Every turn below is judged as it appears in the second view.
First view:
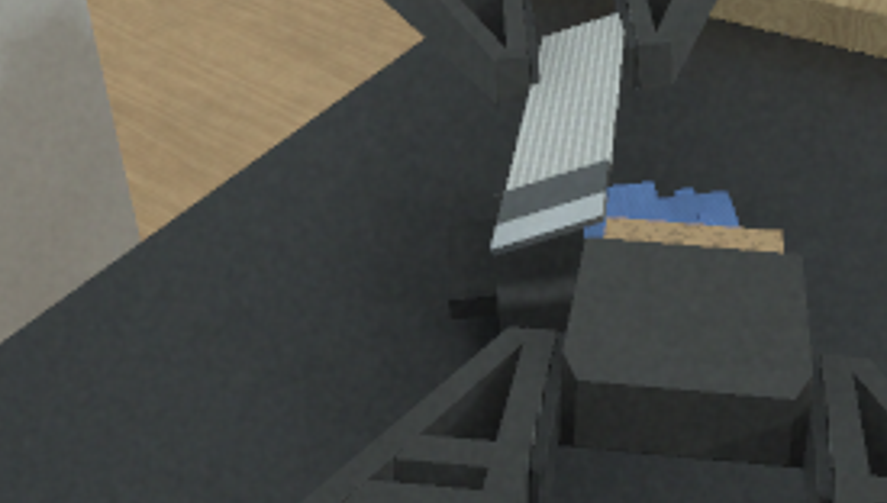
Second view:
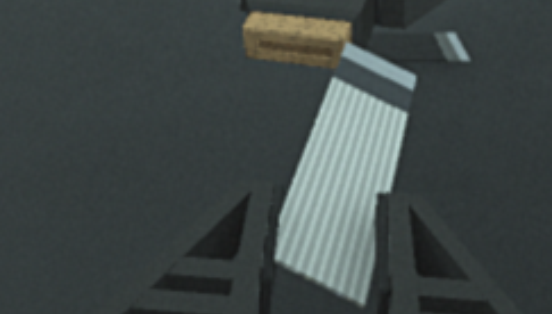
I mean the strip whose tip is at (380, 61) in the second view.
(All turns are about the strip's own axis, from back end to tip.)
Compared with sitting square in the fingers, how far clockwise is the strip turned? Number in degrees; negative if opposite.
19

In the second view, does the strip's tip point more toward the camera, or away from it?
Away
